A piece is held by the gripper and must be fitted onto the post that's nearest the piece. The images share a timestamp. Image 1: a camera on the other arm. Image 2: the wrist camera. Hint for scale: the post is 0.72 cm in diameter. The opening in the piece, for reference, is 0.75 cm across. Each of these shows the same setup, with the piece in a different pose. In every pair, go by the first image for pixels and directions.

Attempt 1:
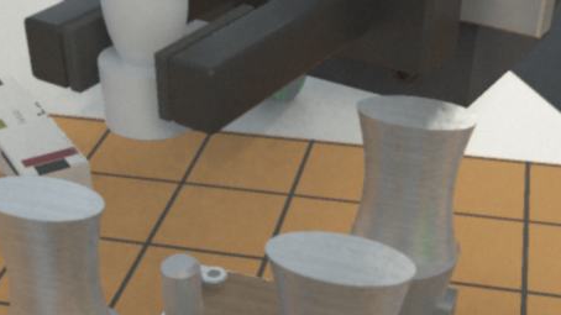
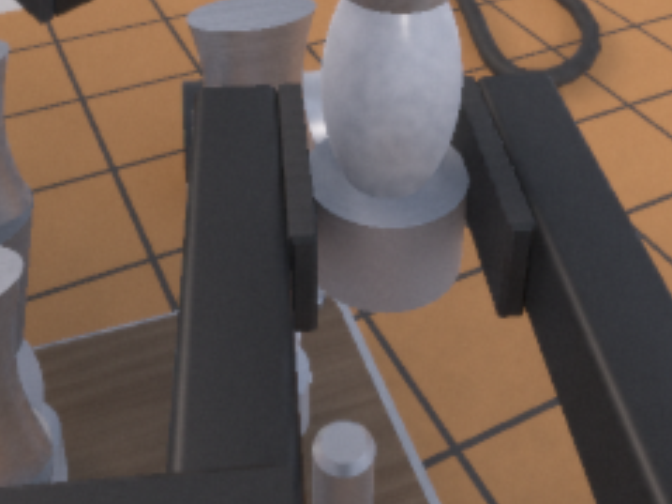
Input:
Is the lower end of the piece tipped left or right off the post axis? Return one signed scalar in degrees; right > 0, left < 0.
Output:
0
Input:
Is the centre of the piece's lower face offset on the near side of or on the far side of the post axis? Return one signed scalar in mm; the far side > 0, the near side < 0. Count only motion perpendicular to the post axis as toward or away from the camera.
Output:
2.2
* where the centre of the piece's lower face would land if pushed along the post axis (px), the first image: [165, 256]
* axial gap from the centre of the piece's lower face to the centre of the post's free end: 27.5 mm

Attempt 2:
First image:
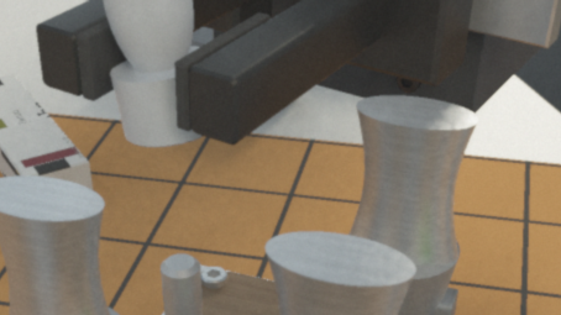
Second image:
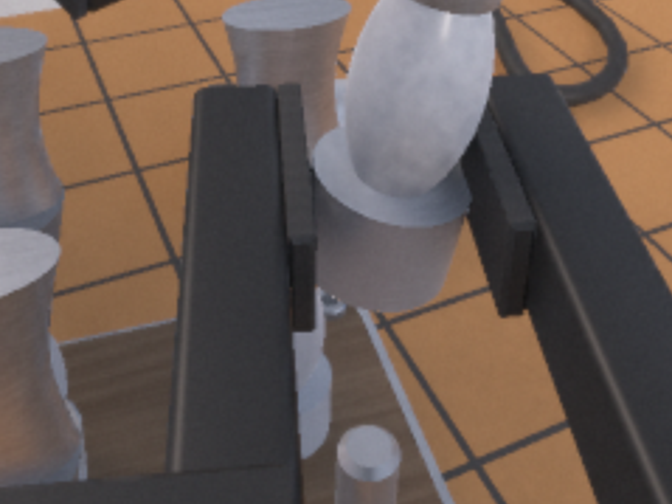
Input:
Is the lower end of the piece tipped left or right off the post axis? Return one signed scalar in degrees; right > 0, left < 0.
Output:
7
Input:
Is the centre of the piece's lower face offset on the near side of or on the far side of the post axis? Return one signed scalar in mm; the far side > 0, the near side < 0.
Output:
-1.2
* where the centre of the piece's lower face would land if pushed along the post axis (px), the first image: [183, 265]
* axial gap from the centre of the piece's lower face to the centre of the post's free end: 27.4 mm
